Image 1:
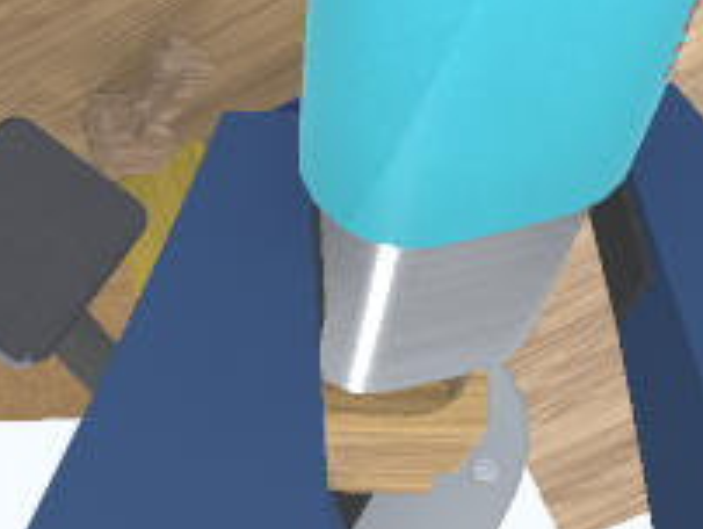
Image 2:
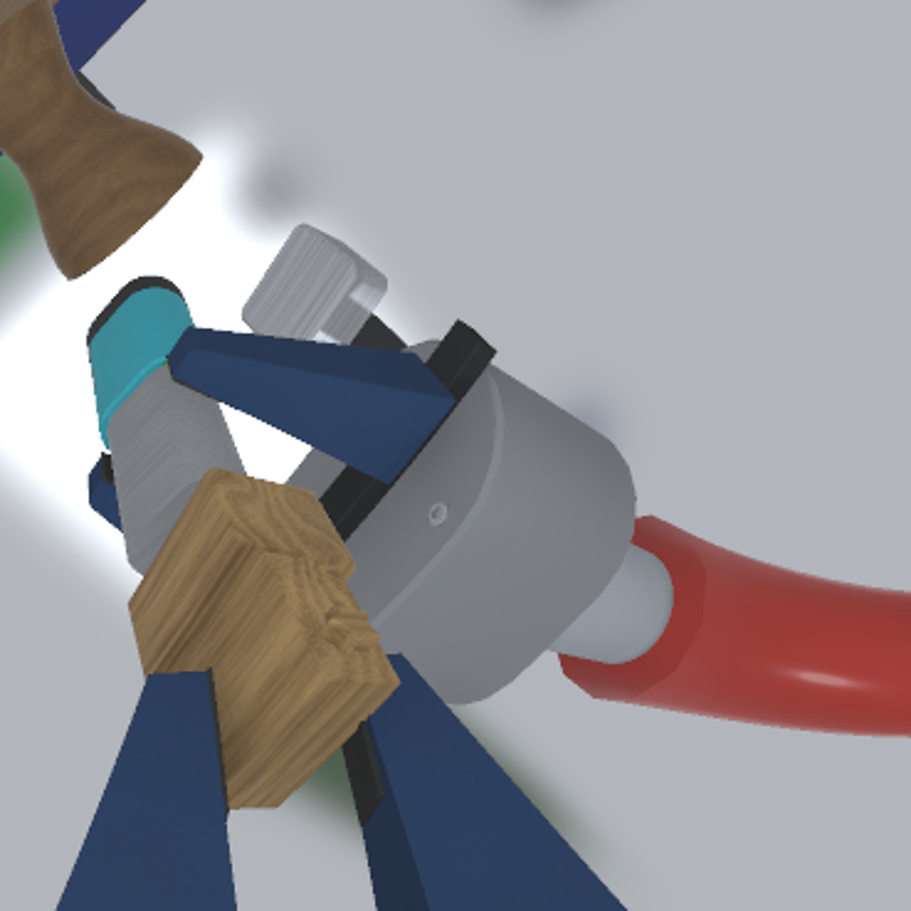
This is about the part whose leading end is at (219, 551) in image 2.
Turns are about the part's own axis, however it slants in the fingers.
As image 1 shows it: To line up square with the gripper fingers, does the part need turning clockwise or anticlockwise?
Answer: clockwise
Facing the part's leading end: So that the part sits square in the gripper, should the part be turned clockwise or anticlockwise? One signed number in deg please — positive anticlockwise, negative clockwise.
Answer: -24
